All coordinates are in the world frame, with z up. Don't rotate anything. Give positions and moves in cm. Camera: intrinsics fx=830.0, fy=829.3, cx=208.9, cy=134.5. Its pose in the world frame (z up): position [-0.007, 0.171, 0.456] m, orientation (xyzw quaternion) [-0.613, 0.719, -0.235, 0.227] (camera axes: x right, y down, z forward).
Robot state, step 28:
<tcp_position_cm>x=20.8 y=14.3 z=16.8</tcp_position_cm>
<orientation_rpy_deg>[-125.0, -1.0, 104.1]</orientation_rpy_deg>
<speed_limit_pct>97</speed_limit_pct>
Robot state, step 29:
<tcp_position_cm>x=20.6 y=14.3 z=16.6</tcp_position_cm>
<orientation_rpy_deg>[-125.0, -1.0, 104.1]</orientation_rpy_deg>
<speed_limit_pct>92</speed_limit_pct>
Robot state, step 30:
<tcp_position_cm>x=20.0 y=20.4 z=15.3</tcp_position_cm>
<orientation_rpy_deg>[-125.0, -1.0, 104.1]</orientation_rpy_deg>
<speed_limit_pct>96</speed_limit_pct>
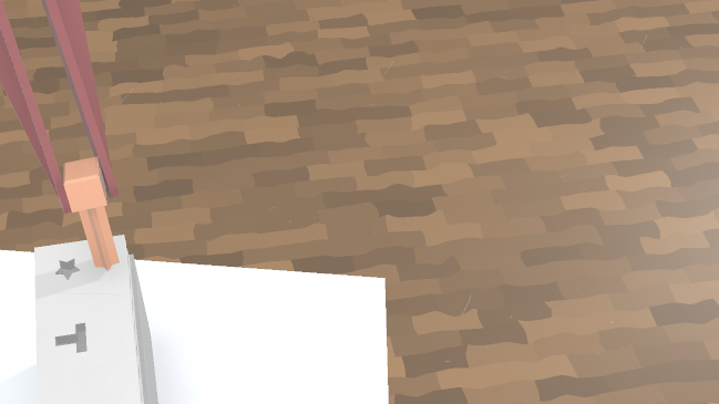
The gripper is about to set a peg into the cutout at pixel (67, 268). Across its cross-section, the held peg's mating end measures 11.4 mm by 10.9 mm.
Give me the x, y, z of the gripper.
x=20.0 y=20.4 z=15.3
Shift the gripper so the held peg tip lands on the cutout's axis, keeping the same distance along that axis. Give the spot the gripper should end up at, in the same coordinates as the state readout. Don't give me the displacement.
x=20.1 y=22.3 z=15.3
